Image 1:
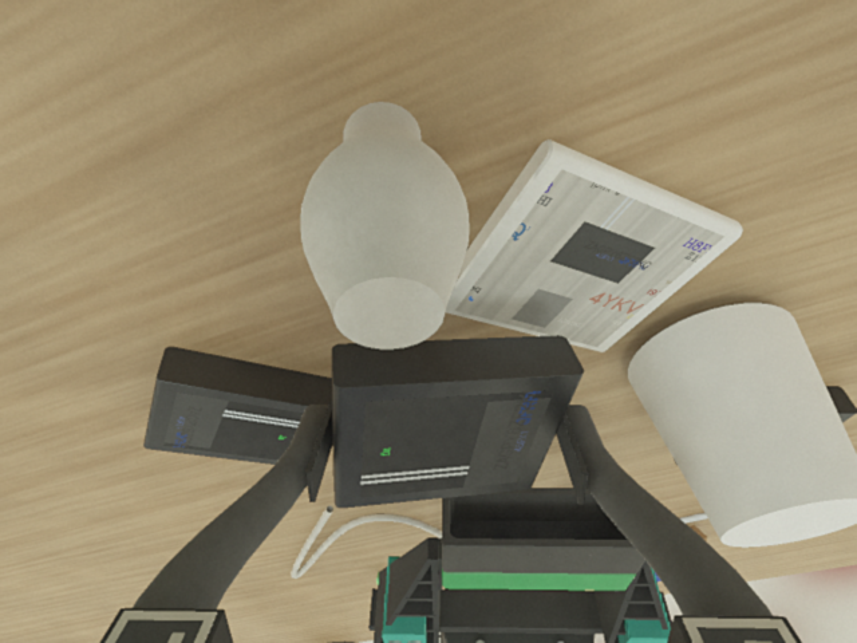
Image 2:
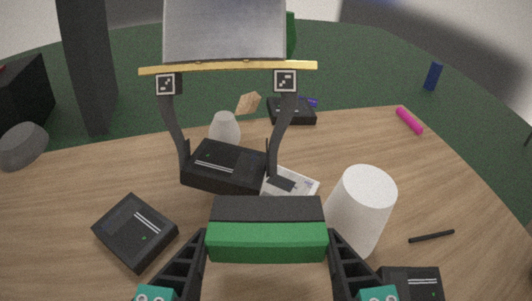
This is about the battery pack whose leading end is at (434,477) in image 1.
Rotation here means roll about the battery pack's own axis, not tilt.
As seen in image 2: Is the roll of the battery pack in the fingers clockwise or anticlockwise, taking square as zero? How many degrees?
11 degrees clockwise
